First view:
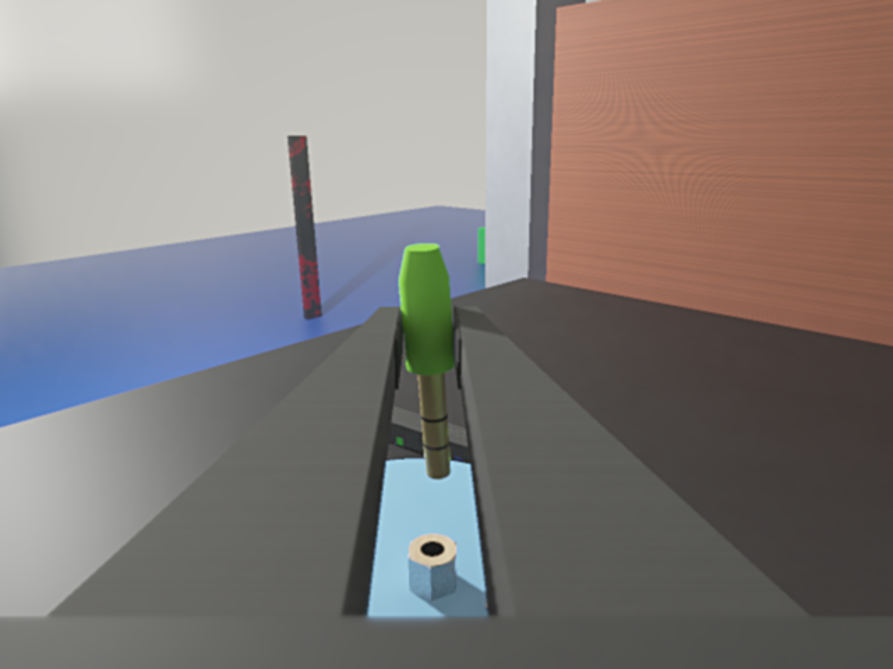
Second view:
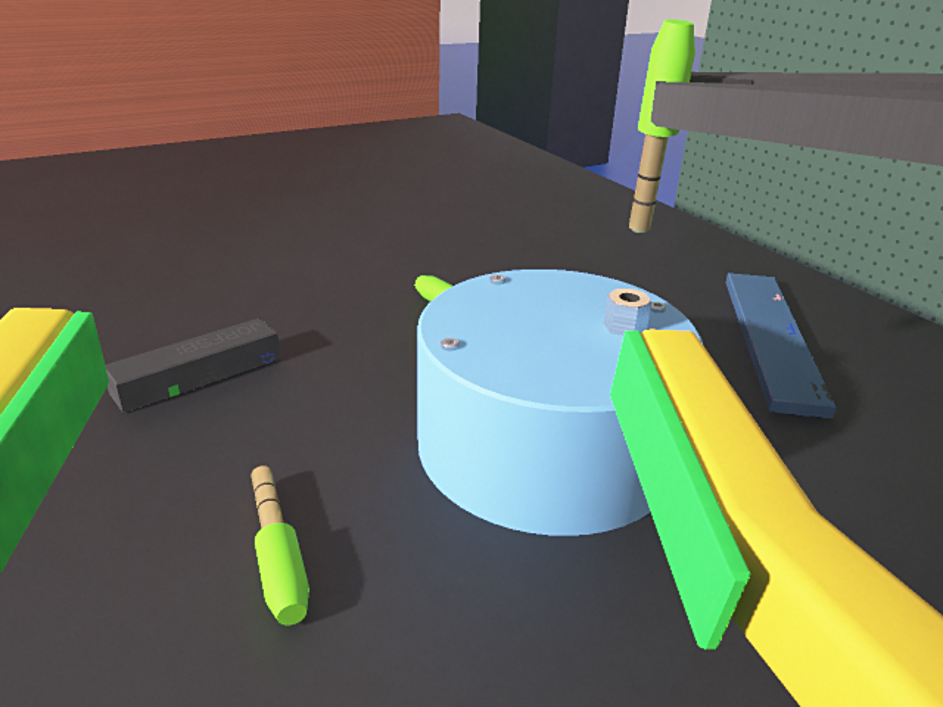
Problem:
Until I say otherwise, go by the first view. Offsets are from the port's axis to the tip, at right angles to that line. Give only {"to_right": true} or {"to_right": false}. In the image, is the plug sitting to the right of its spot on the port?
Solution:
{"to_right": true}
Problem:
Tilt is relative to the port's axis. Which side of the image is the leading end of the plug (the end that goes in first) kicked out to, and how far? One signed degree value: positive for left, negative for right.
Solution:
-3°
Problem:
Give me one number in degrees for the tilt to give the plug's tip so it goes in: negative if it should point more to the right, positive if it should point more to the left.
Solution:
+3°
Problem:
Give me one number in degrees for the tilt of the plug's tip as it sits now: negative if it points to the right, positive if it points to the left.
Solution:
-3°
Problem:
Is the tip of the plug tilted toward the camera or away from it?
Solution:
away
